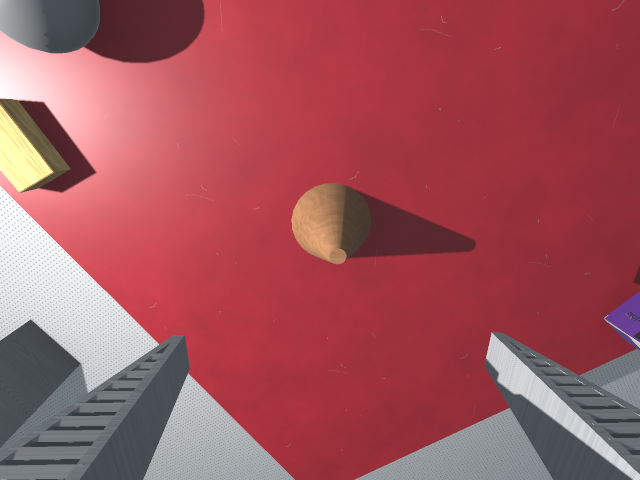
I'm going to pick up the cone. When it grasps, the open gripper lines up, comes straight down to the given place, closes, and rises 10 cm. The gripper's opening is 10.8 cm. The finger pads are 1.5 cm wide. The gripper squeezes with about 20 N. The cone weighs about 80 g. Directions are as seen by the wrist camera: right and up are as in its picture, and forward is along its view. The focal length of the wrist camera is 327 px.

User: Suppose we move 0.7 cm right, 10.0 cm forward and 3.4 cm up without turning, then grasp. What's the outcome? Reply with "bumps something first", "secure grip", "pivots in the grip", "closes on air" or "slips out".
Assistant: closes on air

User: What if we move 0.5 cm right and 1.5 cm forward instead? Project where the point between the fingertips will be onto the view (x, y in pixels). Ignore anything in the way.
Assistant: (349, 338)

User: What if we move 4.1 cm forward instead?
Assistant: (334, 322)

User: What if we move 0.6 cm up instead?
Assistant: (339, 334)

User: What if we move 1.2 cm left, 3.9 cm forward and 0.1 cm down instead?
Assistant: (310, 325)

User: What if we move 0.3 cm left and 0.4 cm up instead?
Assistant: (330, 338)

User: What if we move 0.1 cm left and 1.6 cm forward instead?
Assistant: (334, 337)

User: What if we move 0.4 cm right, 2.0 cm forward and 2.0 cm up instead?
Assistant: (345, 287)

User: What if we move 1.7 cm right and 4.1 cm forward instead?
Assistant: (369, 322)
